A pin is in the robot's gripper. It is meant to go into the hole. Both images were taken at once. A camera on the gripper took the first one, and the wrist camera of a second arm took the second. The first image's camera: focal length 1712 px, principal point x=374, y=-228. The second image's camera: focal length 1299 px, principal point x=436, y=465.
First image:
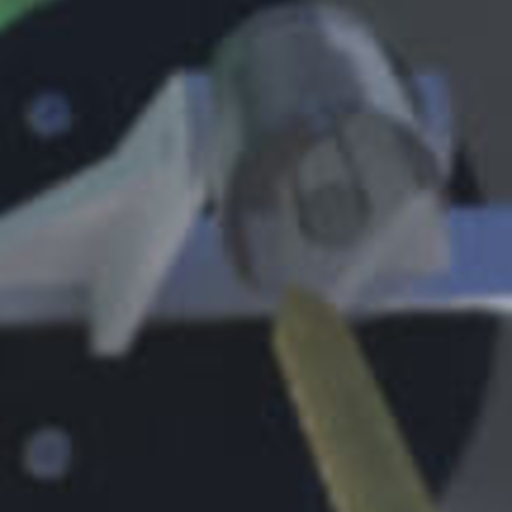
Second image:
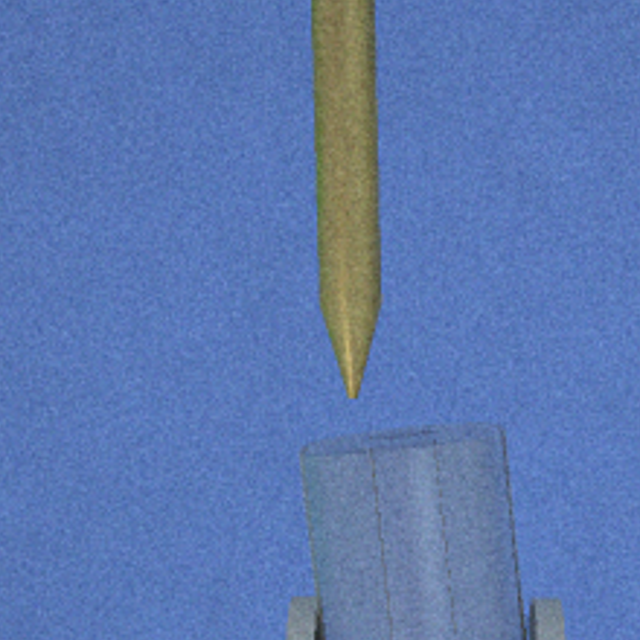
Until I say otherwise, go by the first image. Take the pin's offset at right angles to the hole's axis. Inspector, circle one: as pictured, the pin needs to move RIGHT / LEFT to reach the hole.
Right
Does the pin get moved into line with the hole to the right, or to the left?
right
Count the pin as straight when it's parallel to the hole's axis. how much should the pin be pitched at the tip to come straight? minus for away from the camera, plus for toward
-1.8°
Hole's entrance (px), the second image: x=401, y=435
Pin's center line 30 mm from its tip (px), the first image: x=384, y=510
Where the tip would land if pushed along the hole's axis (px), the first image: x=285, y=265
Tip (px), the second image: x=353, y=398
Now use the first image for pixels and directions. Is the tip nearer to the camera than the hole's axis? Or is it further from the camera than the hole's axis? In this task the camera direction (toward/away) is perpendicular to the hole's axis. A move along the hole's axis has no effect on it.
Further
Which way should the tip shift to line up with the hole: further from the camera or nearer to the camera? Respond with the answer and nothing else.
Nearer
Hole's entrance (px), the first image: x=334, y=215
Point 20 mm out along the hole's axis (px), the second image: x=375, y=198
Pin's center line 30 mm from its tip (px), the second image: x=343, y=20
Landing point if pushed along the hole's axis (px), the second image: x=358, y=444
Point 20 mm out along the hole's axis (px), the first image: x=371, y=334
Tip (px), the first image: x=290, y=286
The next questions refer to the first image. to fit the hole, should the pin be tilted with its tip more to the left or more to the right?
right
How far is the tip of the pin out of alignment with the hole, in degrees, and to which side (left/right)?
4.8 degrees, left
